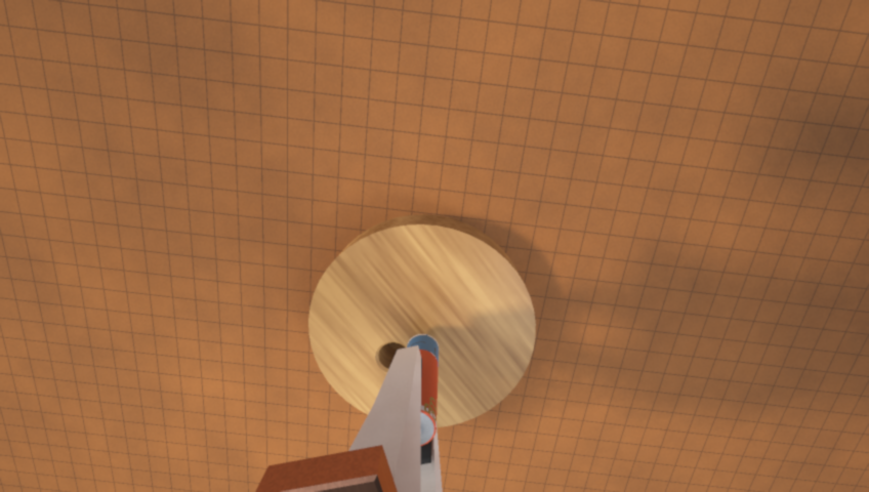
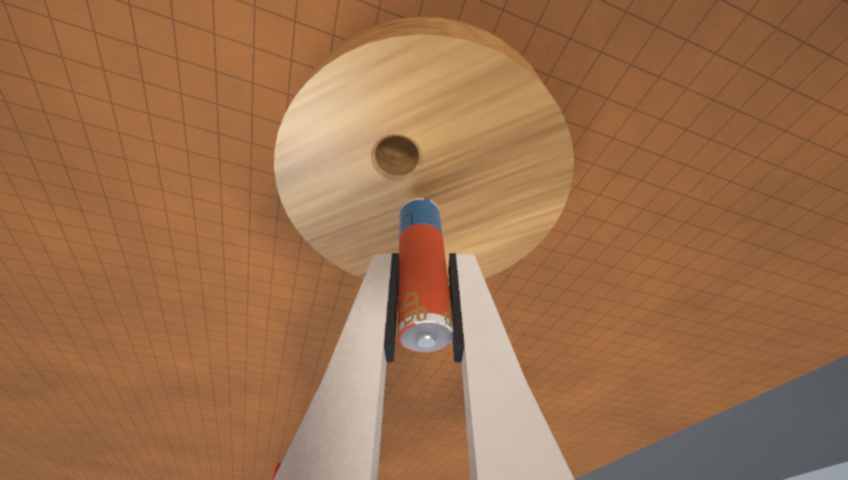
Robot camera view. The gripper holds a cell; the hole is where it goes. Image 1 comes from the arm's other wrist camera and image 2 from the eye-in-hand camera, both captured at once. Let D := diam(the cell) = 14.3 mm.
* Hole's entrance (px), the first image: (393, 357)
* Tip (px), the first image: (422, 348)
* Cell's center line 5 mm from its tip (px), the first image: (422, 353)
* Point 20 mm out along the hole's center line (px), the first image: (387, 384)
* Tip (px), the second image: (419, 213)
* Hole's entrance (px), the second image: (396, 158)
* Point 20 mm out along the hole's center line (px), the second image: (393, 192)
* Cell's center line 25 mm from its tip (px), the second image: (422, 265)
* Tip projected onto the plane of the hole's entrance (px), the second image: (419, 198)
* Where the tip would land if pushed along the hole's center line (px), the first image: (423, 337)
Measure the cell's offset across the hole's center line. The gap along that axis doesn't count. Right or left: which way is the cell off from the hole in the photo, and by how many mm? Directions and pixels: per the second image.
Right, 8.9 mm
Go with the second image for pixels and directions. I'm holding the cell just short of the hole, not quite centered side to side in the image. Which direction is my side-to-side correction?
Leftward.
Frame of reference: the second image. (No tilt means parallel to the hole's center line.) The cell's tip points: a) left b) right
a
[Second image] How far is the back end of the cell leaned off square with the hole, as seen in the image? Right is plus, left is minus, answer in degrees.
2°
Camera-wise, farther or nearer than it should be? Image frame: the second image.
Farther
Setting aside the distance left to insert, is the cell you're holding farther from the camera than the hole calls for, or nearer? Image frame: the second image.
Farther
